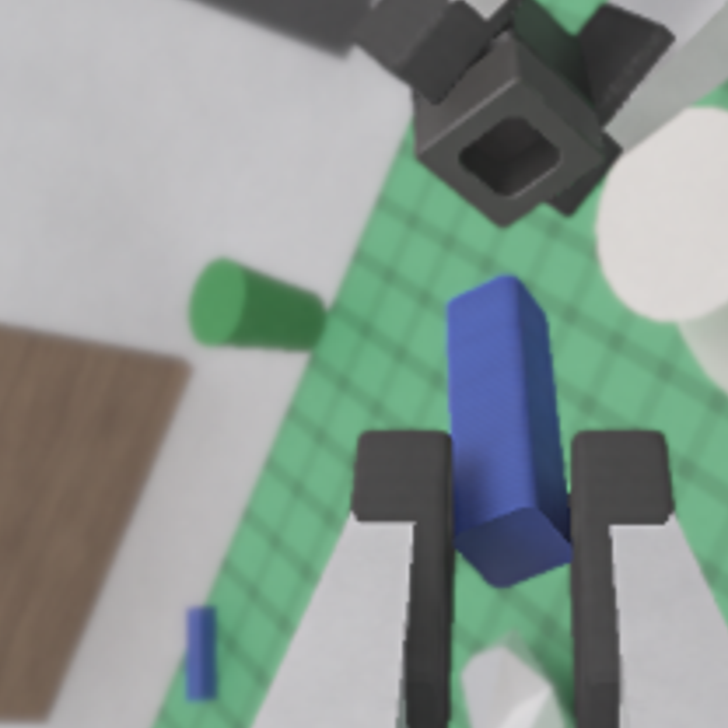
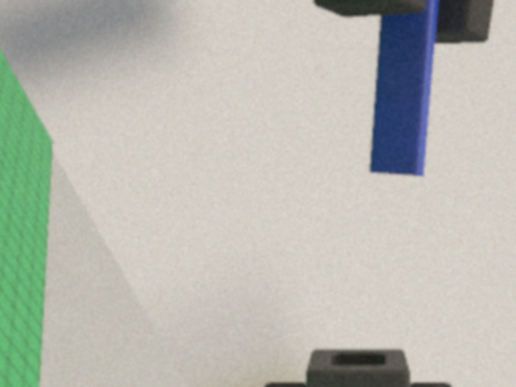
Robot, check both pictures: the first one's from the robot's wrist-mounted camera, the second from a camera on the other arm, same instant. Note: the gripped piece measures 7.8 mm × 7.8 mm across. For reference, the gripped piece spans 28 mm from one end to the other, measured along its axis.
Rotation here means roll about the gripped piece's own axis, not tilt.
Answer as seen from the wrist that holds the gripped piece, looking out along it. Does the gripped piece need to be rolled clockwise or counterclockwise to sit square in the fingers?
clockwise
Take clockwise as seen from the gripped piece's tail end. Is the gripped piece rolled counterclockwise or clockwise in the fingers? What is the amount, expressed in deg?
counterclockwise, 29°
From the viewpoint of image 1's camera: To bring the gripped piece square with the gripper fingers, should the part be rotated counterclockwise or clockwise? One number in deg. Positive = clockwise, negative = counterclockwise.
29
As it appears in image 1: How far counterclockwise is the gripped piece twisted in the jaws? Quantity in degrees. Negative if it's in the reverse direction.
29
